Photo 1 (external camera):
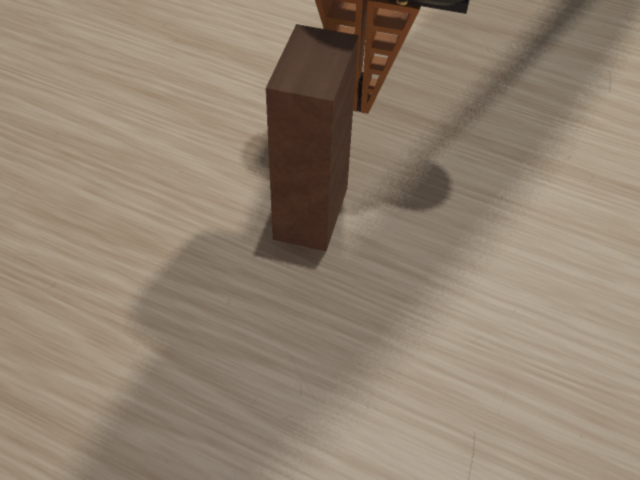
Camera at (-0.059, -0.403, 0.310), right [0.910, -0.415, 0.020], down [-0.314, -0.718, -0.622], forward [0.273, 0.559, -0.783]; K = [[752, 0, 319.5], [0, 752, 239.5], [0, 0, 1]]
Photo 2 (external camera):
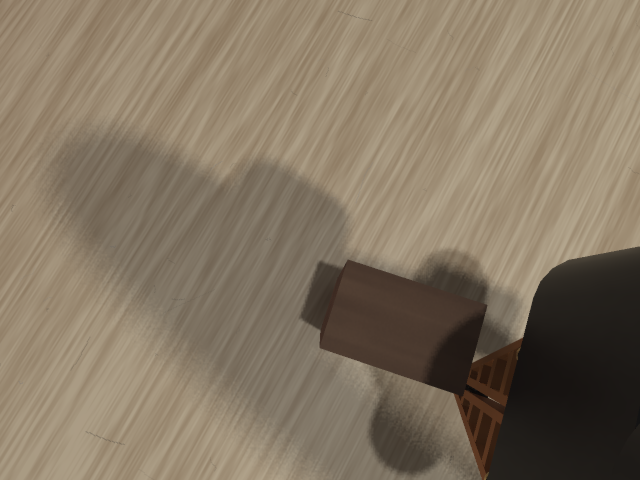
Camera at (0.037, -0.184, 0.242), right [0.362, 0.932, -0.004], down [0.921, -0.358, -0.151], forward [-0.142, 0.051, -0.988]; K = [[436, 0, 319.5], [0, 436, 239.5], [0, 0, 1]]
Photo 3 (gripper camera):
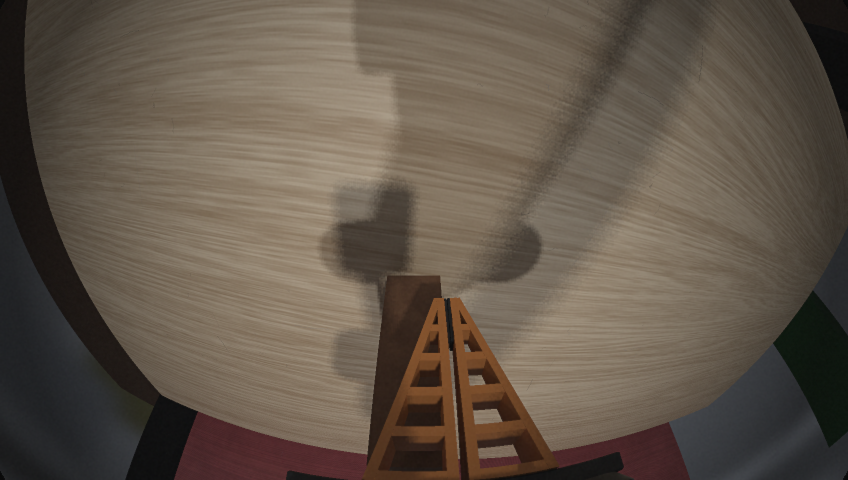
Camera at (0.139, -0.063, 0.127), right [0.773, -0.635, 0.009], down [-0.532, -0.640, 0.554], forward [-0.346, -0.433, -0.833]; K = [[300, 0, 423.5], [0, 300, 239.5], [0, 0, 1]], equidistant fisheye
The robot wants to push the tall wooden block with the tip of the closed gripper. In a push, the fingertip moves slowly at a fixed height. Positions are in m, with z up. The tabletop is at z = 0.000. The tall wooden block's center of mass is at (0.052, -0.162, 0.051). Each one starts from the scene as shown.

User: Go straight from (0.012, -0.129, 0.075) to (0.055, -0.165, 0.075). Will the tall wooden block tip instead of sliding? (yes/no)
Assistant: yes

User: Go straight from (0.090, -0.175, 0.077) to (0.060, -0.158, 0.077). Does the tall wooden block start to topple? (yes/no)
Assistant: yes
